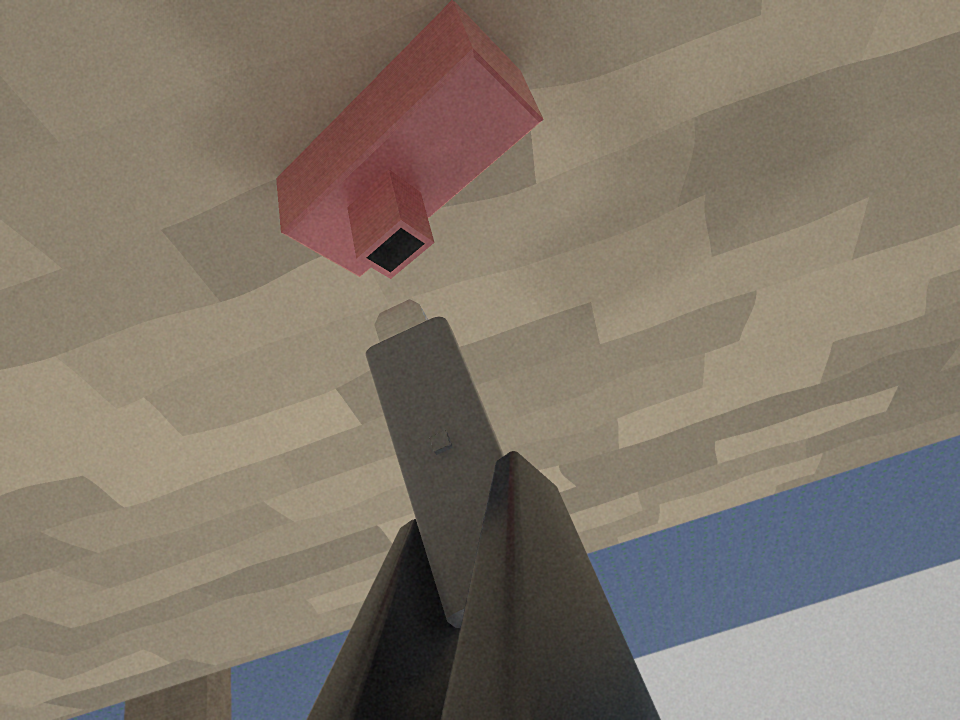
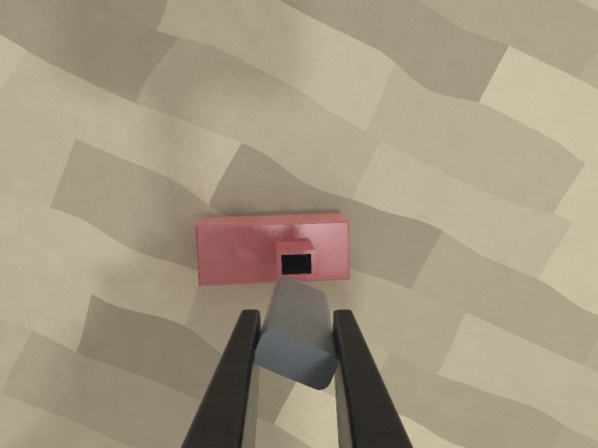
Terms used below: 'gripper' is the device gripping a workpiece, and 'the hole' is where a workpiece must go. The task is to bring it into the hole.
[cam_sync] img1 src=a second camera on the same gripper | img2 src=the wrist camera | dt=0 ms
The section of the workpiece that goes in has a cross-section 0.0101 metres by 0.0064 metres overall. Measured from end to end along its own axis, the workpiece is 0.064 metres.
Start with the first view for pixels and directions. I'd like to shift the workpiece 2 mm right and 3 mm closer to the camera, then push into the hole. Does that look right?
No. That move goes the wrong way. Swing the workpiece's rear end 6° left, pivoting on its leading end. Twist it 24° counterclockwise, as seen from its rear end. Move the workpiece 2 mm right and 3 mm farther from the camera. Then push it straight in.
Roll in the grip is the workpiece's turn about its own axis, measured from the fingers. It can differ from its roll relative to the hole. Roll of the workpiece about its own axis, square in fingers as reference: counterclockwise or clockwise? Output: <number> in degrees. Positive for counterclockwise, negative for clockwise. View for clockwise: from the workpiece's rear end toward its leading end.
-23
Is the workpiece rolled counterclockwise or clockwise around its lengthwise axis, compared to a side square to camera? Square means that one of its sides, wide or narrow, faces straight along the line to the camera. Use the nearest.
counterclockwise
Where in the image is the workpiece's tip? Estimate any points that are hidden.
(398, 312)
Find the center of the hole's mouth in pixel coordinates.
(395, 250)
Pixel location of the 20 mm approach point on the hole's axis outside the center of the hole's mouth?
(410, 315)
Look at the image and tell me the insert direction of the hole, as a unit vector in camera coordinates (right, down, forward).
[-0.22, -0.78, 0.59]
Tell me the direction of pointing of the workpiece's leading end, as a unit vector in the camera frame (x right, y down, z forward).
[-0.32, -0.74, 0.59]
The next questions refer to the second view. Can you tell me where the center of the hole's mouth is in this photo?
(296, 264)
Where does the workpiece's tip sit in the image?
(300, 289)
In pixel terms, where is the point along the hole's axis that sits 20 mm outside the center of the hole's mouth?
(300, 278)
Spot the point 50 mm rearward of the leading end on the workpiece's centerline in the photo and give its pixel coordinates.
(297, 338)
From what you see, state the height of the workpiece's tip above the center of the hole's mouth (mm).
21 mm
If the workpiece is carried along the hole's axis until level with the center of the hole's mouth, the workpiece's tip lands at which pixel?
(296, 273)
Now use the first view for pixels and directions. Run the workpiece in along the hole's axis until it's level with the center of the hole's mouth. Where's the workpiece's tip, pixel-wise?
(383, 242)
